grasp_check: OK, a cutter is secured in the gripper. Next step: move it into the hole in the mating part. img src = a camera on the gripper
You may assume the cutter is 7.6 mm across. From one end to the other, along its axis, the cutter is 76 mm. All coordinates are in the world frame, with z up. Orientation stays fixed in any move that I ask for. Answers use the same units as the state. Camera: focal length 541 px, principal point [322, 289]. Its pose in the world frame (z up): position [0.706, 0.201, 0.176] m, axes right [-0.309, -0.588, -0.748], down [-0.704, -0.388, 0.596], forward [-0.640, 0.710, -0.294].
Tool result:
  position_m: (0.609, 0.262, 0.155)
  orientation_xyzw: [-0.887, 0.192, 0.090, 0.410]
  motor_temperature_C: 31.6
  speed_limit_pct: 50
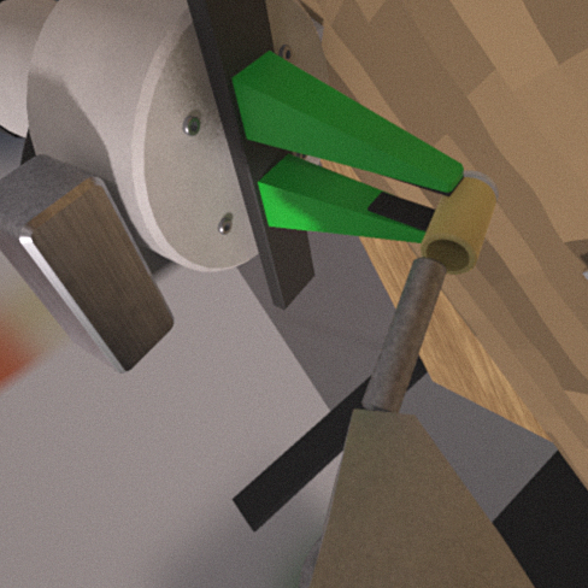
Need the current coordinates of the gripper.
(0.609, 0.262, 0.155)
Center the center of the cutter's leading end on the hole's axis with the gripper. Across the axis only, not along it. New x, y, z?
(0.608, 0.260, 0.154)
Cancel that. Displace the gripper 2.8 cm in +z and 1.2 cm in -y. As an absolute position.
(0.609, 0.250, 0.183)
